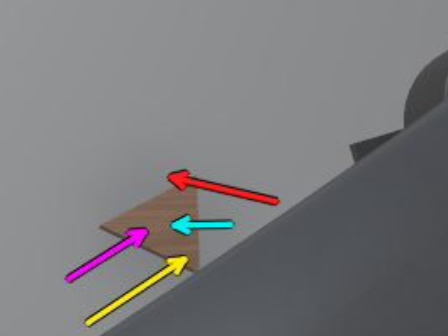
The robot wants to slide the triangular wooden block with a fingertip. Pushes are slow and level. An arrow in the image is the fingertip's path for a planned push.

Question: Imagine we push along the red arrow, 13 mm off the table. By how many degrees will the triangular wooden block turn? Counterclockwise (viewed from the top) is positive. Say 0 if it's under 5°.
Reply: 40
